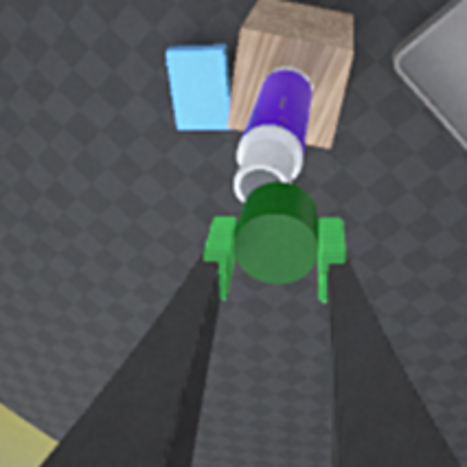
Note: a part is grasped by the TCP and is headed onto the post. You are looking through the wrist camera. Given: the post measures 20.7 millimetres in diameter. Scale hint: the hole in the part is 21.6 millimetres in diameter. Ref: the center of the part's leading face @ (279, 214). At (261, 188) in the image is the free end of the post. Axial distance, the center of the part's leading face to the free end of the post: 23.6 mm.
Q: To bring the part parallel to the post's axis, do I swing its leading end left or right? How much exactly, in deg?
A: Right, 3°

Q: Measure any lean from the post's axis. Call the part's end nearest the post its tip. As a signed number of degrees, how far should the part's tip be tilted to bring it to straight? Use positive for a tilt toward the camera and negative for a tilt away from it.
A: +7°

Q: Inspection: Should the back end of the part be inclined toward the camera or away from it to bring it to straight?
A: The back end should be inclined 7° away from the camera.

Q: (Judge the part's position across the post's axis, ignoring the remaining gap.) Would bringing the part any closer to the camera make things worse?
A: Yes

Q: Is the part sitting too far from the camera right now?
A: No
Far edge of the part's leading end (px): (272, 244)
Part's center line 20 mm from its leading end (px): (276, 248)
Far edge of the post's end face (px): (257, 209)
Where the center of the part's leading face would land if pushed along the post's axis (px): (287, 175)
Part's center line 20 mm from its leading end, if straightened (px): (271, 253)
